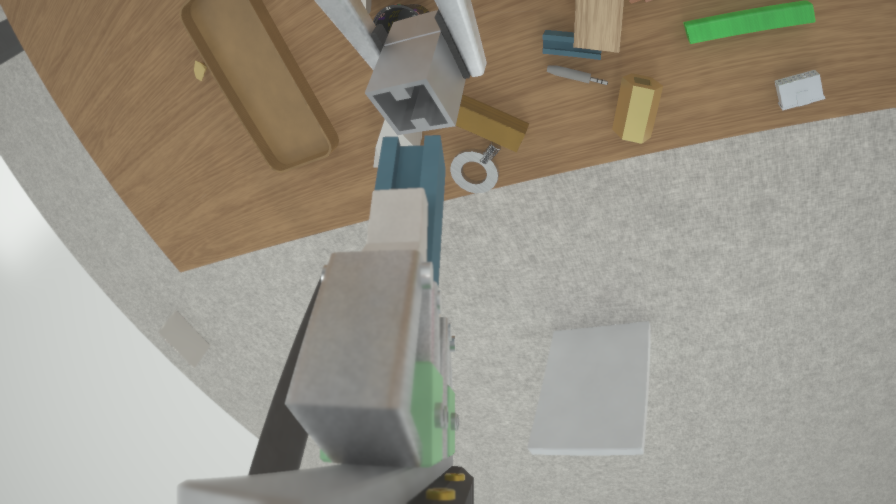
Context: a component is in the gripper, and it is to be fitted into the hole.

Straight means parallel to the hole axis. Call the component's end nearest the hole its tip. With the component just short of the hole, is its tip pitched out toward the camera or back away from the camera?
Back away from the camera
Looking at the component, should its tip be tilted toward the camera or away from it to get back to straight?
toward
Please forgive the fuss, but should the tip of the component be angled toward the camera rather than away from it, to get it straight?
Yes
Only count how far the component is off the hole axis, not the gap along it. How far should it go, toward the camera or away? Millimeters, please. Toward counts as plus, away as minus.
-3 mm
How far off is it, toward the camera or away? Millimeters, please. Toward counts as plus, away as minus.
+3 mm
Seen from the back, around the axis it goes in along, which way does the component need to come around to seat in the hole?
Counterclockwise
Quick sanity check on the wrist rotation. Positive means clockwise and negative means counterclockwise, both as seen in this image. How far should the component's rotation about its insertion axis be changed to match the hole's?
-19°
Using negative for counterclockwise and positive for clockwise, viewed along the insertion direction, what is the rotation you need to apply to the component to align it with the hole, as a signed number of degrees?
-19°
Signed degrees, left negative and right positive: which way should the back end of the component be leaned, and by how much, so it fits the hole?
-7°
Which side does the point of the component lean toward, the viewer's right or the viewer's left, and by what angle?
The viewer's left, 7°
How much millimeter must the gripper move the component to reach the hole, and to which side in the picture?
5 mm to the left
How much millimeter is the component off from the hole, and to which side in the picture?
5 mm to the right
